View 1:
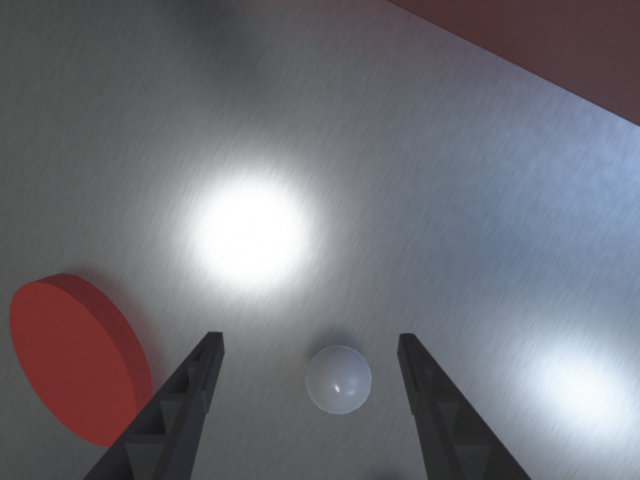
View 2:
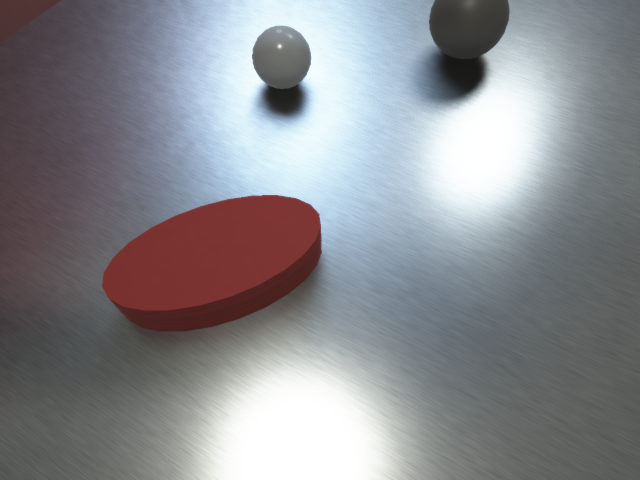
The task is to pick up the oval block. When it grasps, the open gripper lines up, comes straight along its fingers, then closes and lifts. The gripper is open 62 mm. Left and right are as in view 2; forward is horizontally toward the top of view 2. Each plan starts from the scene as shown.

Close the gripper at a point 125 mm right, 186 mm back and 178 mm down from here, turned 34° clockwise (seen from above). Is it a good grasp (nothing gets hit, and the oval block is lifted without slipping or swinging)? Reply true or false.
false

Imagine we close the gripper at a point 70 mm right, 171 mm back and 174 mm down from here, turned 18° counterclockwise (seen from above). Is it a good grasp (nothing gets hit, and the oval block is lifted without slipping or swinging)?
No.

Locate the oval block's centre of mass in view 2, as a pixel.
[220, 261]

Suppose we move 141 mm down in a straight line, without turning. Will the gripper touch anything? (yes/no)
no

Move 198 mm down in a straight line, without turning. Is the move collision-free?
No

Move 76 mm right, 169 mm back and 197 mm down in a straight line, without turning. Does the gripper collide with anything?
Yes

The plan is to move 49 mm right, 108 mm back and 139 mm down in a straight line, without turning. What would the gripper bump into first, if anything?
Nothing
